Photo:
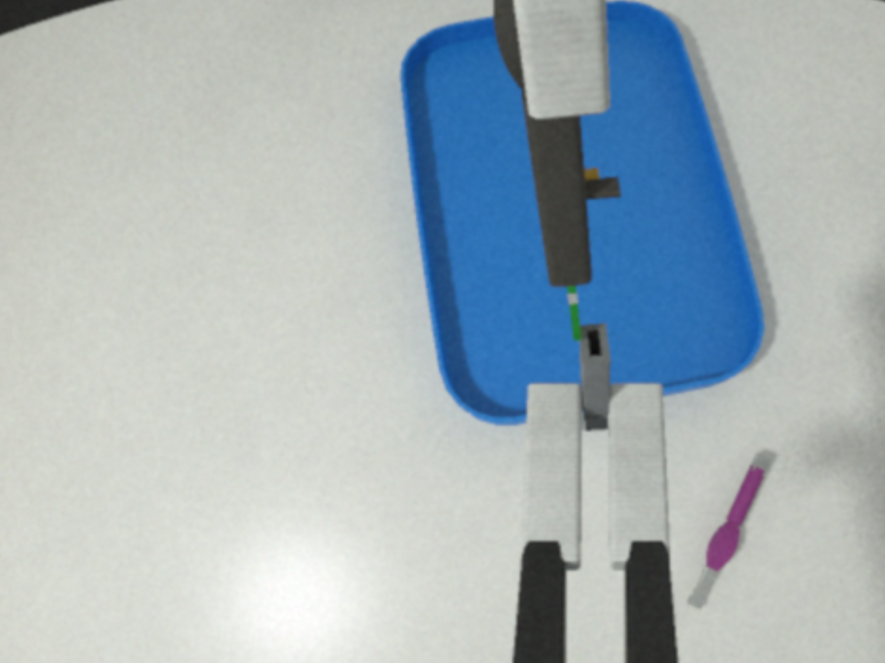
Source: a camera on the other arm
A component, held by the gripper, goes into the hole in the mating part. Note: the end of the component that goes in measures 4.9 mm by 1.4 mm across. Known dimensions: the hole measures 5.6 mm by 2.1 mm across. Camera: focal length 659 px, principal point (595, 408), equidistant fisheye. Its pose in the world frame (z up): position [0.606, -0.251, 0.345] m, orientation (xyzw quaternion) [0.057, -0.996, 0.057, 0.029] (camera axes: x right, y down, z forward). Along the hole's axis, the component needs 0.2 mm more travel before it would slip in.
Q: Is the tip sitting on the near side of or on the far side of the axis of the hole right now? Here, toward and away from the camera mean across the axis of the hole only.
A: far side

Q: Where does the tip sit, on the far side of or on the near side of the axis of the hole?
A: far side

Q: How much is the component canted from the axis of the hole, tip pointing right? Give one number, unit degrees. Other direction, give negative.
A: 2

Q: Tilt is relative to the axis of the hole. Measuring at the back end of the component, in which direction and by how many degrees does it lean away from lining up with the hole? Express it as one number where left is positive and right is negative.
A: +2°

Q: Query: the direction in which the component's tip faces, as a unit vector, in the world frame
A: [-0.15, 0.41, -0.90]

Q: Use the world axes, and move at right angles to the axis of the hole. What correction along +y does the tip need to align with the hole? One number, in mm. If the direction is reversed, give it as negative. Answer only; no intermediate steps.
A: 2

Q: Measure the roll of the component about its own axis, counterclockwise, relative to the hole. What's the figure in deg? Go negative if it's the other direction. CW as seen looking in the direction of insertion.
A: 0

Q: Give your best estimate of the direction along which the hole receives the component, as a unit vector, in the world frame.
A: [-0.11, 0.42, -0.90]

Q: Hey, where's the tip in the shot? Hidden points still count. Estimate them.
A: (576, 331)

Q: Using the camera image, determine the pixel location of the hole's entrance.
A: (594, 342)

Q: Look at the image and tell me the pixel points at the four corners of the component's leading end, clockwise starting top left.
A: (572, 322), (579, 321), (581, 340), (574, 341)

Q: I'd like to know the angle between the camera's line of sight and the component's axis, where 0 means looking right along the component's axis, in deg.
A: 38 deg

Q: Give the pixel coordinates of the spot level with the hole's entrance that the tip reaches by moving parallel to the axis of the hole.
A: (576, 331)

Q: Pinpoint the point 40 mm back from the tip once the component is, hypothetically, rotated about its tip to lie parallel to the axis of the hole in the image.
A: (567, 138)
